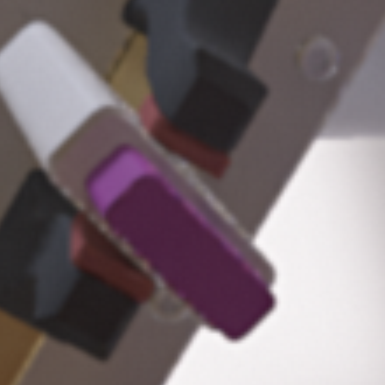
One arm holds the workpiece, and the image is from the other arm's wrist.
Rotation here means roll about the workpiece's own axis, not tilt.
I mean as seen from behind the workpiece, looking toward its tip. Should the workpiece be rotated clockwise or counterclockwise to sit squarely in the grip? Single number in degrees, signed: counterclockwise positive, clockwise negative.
-16
